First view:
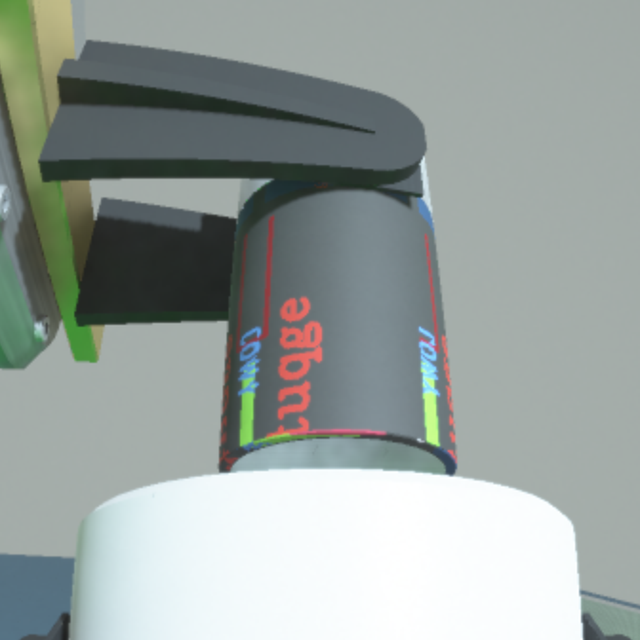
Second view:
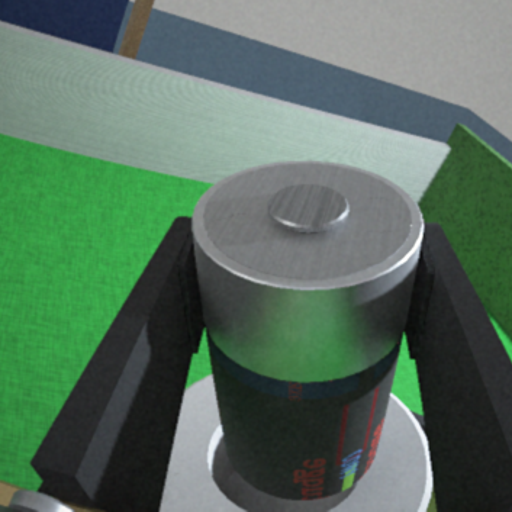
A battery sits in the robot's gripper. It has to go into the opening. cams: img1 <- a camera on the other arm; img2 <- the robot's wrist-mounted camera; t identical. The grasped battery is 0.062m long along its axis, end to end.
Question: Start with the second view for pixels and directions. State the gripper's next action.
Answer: Shift the battery 3.2 mm left. Then slide it straight in.
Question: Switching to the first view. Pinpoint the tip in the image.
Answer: [338, 476]
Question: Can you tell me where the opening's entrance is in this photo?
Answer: [333, 542]
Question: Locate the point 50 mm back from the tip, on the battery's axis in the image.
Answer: [334, 201]
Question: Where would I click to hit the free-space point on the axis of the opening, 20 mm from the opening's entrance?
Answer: [333, 411]
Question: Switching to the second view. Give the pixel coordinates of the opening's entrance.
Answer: [286, 454]
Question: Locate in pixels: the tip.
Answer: [301, 436]
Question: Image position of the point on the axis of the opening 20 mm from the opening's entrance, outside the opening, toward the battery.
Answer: [285, 408]
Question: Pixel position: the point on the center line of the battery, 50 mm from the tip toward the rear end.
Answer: [306, 269]
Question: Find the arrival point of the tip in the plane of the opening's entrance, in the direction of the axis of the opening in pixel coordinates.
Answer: [300, 454]
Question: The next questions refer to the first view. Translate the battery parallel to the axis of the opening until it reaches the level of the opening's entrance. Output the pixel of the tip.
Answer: [338, 537]
